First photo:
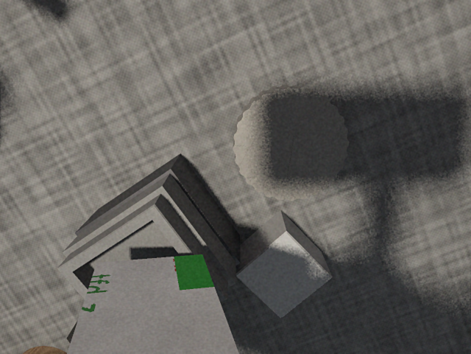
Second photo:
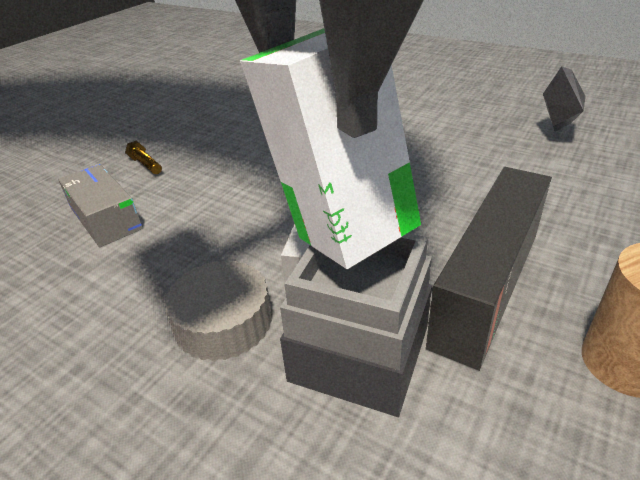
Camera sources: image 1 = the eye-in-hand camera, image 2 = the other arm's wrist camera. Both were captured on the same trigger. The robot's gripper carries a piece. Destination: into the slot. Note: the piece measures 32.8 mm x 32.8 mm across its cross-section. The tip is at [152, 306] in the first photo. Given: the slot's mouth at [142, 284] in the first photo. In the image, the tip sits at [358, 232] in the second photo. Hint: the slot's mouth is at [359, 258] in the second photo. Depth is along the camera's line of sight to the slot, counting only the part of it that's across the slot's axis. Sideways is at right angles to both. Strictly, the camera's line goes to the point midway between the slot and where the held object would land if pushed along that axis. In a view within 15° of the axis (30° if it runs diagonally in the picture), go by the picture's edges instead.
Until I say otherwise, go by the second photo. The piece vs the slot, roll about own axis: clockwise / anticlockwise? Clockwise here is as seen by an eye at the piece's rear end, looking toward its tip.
Clockwise
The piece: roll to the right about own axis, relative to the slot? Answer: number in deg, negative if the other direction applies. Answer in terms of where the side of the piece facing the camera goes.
-34.5
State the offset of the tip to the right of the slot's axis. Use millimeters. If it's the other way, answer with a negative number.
-0.4
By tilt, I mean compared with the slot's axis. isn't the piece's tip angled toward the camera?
yes
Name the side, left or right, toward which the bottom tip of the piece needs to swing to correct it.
left
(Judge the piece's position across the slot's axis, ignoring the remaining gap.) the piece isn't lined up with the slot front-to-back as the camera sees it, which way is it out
back, away from the camera
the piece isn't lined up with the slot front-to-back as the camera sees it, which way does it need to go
forward, toward the camera
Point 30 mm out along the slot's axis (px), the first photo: [116, 343]
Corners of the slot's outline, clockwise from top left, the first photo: [72, 271], [152, 219], [211, 296], [134, 342]
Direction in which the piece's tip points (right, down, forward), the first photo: [-0.21, -0.17, 0.96]
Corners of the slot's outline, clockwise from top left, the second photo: [332, 223], [415, 240], [391, 300], [298, 278]
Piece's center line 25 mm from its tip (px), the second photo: [342, 171]
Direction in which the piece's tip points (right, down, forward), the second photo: [0.26, 0.83, 0.50]
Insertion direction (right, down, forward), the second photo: [0.05, 0.78, 0.62]
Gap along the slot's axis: 7.9 mm
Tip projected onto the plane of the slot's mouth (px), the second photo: [358, 248]
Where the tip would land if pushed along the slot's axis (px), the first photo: [157, 292]
